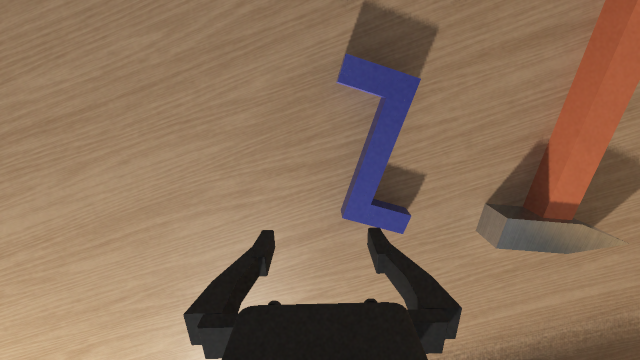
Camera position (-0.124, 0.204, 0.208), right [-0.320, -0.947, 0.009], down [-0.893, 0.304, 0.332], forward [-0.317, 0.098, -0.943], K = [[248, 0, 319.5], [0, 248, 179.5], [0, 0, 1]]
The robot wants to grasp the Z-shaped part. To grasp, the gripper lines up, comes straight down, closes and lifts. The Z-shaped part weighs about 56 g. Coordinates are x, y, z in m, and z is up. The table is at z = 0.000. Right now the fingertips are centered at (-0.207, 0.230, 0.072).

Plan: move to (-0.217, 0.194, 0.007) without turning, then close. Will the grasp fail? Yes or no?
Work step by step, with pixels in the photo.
Open fingertips: (329, 195) and (396, 194)
Their height above the table: 0.007 m
Way in: clear.
The fingers overlap it by 0.010 m from their tips.
Width at the pads: 0.024 m
Once gripped, the pads press on it about 15° from head-on.
Weight: about 56 g
Center of mass: (375, 152), 0.040 m horizontally from the middle of where it's gripped
The pads can hold that.
Answer: No

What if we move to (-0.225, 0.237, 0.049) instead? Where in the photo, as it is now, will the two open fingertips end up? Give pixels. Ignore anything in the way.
(281, 244) and (359, 242)

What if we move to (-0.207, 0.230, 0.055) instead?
(278, 225) and (362, 223)

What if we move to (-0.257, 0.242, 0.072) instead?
(285, 301) and (369, 299)

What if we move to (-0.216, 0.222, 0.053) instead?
(294, 230) and (377, 228)

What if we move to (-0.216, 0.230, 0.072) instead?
(279, 249) and (370, 247)

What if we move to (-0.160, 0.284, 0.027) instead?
(196, 175) and (273, 173)

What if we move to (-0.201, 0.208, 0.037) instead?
(307, 197) and (385, 195)

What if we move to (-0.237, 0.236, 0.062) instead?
(285, 267) and (368, 265)
